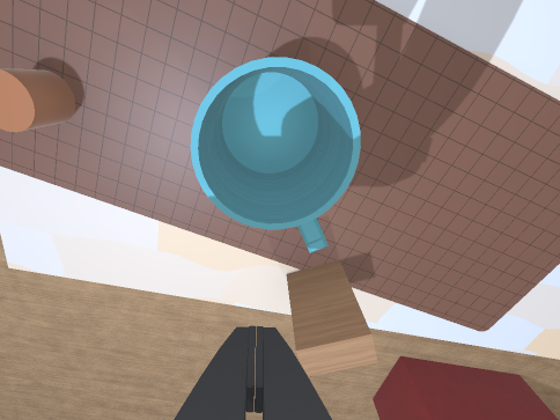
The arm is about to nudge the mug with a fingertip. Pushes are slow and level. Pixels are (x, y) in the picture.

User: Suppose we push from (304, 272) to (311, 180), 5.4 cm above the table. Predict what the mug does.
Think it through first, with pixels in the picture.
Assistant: In the picture, it goes mostly up.
The center of mass is at (275, 144). Projected to the push's height, it's at (276, 148).
The push's line passes right of the center of mass.
Pushing up, right of the center of mass, turns it counterclockwise.
Answer: It slides, and turns counterclockwise by about 20° (seen from above).
